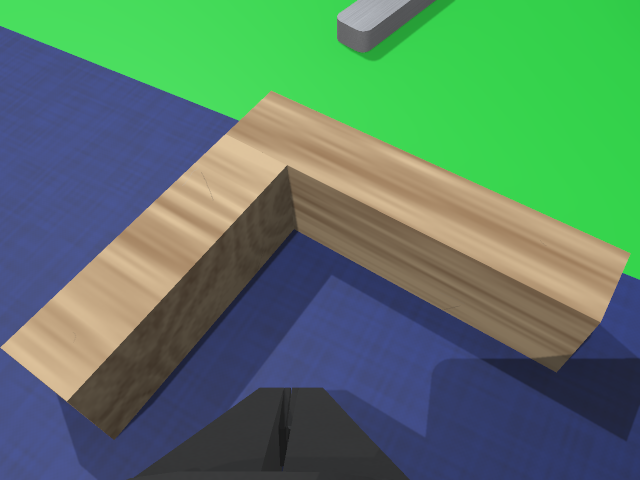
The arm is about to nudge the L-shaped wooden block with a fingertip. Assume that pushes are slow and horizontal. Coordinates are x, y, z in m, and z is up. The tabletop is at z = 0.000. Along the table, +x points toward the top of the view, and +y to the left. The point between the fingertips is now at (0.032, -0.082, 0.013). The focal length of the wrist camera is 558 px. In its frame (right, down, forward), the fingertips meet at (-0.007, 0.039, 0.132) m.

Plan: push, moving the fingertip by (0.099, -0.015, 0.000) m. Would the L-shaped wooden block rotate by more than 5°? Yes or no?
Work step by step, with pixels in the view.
The push goes from (292, 405) to (345, 112).
In the view, it goes mostly up.
The center of mass is at (310, 244).
The push's line passes right of the center of mass.
Pushing up, right of the center of mass, turns it counterclockwise.
Answer: Yes

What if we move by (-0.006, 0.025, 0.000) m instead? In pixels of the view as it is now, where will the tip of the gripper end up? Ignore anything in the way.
(185, 432)

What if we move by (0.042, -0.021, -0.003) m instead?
(370, 259)

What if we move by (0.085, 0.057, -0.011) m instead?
(135, 170)

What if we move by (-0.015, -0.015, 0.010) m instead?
(359, 459)
